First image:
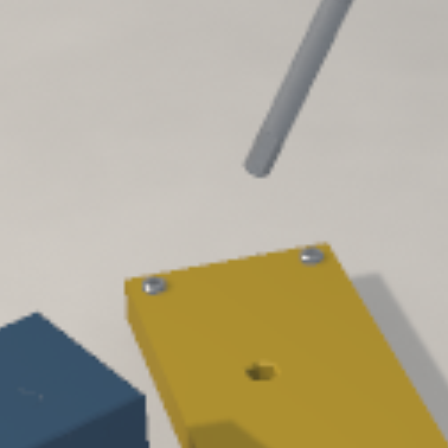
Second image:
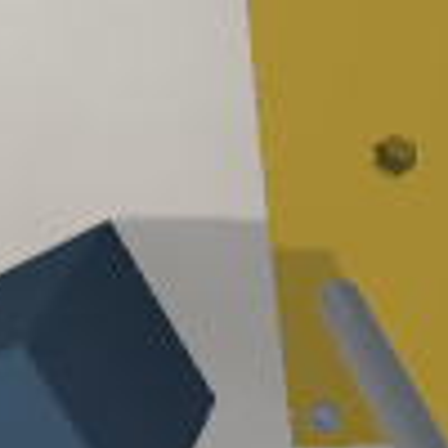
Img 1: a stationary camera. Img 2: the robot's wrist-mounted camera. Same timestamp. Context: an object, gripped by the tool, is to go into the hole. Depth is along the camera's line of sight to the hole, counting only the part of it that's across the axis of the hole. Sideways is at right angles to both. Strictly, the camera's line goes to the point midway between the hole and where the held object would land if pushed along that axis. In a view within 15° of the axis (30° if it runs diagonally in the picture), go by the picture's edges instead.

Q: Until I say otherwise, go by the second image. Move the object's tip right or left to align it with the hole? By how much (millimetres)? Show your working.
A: Tip at (336, 296), hole at (397, 157)
Gap along the axis ≈ 48.0 mm
Pushed straight in, it lands at (397, 158)
Its miss has a component of 0.5 px right
Scale that way ≈ 7.07 px/mm
Offset = 0.5 / 7.07 = 0.1 mm
Answer: left, 0.1 mm
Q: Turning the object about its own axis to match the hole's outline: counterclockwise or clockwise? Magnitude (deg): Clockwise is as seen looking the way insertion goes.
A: Unclear from this view: somewhere between 24 degrees clockwise and 6 degrees counterclockwise. A closer look or another angle would help.
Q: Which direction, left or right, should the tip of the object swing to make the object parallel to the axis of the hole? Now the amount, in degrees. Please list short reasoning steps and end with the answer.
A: Tip at (336, 296)
30 mm back along its center line: (406, 422)
If it were straight, that would be at (286, 413)
The difference has a component of 113.9 px right
At about 9.34 px/mm, that's 113.9 / 9.34 = 12.2 mm
Its tail end leans asin(12.2 / 30) = 24° that way, so its tip points left
Answer: right, 24 degrees
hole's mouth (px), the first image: (262, 370)
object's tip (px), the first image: (255, 171)
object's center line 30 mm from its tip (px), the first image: (316, 44)
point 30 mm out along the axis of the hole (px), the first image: (257, 248)
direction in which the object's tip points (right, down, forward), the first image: [-0.41, 0.81, 0.41]
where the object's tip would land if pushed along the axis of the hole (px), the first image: (262, 371)
